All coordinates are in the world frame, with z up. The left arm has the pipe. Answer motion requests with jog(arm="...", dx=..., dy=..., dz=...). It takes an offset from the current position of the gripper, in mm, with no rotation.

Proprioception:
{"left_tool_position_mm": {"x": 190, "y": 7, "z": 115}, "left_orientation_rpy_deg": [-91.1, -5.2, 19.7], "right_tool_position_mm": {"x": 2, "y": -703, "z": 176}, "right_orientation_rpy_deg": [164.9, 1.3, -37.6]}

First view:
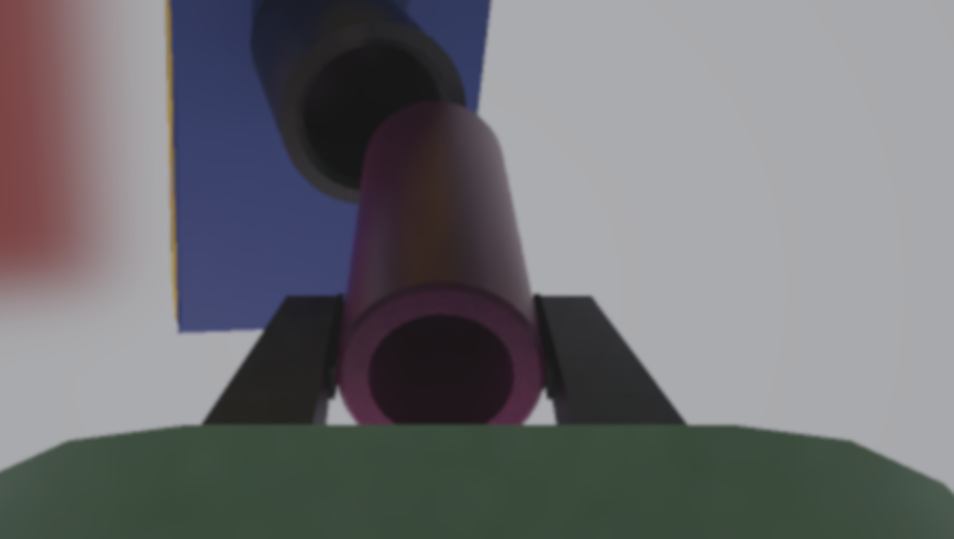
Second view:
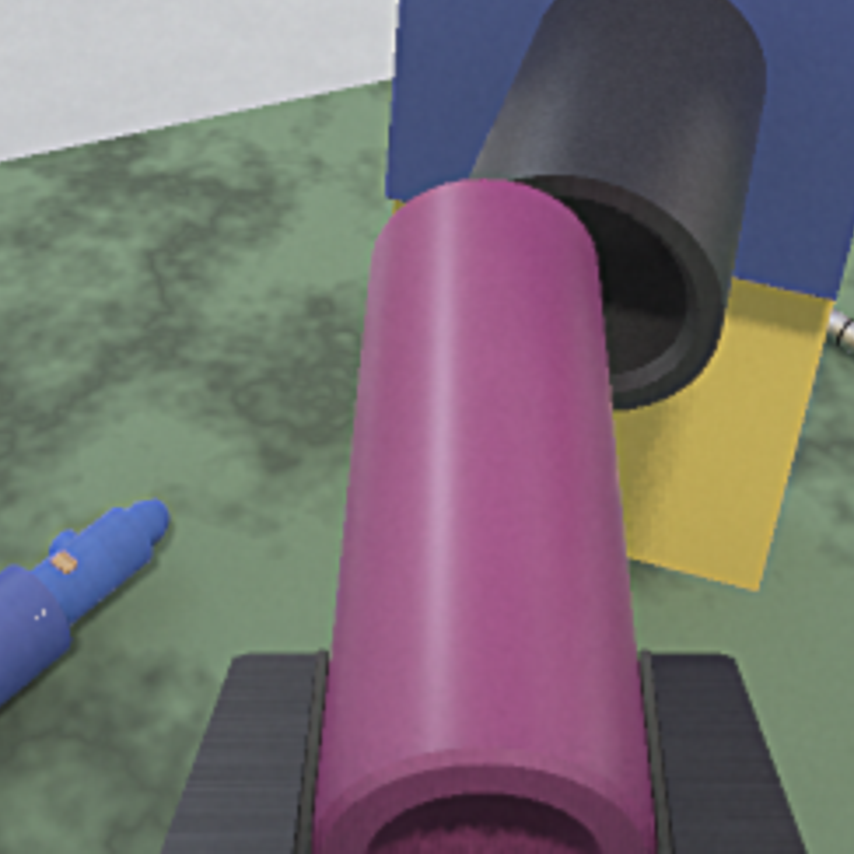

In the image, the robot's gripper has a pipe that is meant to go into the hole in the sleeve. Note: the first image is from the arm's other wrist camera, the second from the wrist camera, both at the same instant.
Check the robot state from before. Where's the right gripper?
{"x": 2, "y": -703, "z": 176}

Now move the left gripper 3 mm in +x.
jog(arm="left", dx=3, dy=0, dz=0)
